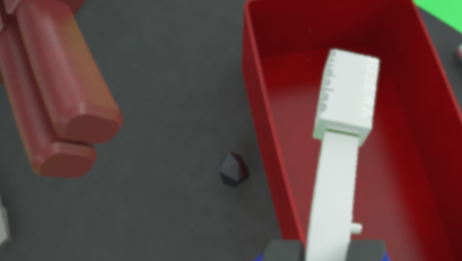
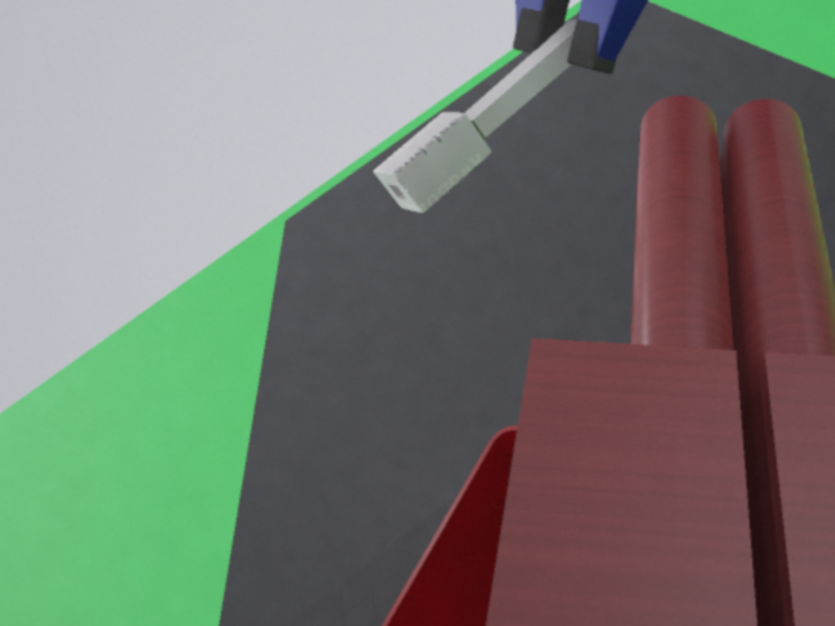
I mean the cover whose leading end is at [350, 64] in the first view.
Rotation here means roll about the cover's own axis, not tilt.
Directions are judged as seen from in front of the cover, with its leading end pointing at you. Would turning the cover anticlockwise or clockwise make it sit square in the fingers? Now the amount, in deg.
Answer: 19 degrees clockwise
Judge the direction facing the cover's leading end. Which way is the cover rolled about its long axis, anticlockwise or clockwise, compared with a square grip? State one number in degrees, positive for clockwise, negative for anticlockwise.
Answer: -19
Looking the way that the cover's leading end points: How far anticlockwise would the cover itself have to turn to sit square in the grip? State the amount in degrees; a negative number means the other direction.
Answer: 19
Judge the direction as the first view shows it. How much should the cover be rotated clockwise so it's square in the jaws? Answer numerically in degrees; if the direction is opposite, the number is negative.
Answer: -19
